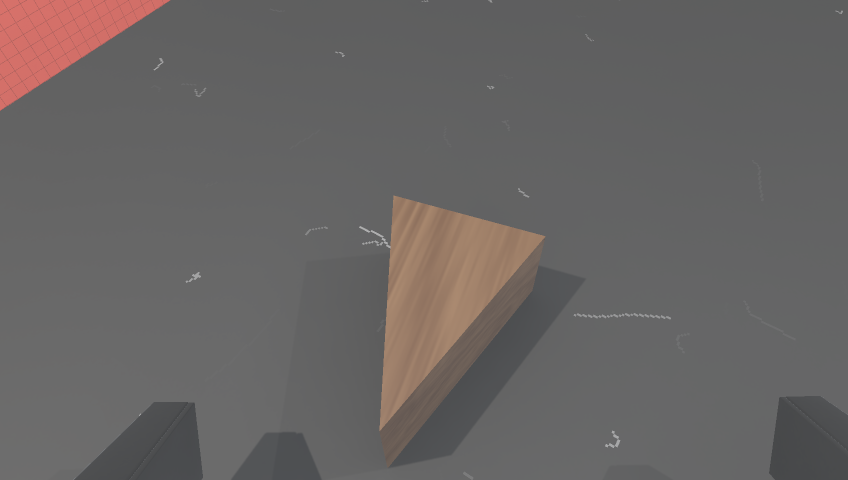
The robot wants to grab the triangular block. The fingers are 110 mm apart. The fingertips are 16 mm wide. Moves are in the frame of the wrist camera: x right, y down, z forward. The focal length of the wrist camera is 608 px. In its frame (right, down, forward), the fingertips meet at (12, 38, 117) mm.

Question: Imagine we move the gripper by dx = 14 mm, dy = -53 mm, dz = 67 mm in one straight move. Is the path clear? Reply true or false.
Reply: false

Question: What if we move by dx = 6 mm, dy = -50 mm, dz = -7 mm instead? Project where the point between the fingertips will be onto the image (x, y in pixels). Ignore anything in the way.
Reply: (521, 172)

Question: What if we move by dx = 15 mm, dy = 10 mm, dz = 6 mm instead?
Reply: (556, 479)

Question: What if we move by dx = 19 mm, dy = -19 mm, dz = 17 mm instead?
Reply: (563, 325)
